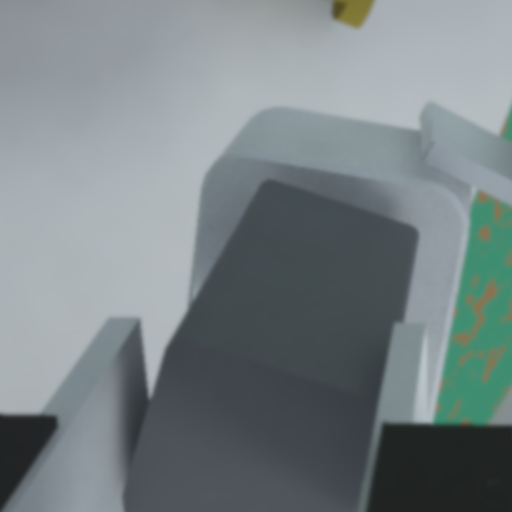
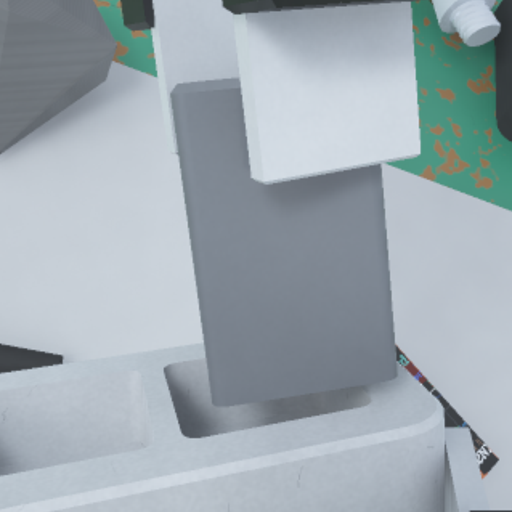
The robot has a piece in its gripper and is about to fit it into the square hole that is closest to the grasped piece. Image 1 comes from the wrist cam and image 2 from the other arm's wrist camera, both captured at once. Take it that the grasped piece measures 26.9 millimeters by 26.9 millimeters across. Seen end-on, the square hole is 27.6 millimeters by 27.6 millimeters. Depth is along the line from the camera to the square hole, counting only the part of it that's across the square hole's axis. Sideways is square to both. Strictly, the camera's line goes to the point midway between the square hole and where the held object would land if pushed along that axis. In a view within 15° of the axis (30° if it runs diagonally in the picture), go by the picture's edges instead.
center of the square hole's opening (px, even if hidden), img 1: (319, 296)
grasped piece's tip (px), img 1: (319, 273)
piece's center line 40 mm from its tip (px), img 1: (258, 441)
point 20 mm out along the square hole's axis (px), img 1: (295, 363)
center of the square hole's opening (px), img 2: (261, 383)
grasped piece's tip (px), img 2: (297, 356)
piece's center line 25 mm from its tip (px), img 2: (280, 202)
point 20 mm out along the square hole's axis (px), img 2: (254, 259)
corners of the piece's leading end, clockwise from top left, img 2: (211, 338), (364, 315), (400, 379), (212, 409)
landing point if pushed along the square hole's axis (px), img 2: (298, 376)
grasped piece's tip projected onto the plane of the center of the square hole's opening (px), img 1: (322, 264)

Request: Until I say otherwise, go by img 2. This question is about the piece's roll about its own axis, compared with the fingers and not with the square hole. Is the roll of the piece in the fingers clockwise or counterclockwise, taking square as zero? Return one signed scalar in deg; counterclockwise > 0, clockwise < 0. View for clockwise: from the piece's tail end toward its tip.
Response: -19

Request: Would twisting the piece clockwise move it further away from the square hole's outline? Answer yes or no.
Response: Yes

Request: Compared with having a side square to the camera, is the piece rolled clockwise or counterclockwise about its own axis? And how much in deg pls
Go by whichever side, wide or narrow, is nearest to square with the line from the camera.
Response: counterclockwise, 4 degrees

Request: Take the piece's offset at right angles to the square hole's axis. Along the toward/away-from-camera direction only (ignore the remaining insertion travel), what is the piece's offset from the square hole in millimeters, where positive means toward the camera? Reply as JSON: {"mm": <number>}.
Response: {"mm": -1.6}

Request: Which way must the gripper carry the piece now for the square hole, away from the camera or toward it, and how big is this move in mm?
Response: Toward the camera, 1.6 mm.

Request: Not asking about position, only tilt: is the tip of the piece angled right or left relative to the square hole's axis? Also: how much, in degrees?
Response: right, 3 degrees

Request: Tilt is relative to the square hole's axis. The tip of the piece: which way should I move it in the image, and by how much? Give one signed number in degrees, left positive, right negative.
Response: 3°

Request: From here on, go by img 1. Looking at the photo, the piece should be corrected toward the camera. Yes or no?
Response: No

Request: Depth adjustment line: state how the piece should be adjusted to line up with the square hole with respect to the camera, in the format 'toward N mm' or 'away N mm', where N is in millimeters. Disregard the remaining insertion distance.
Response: away 5.9 mm
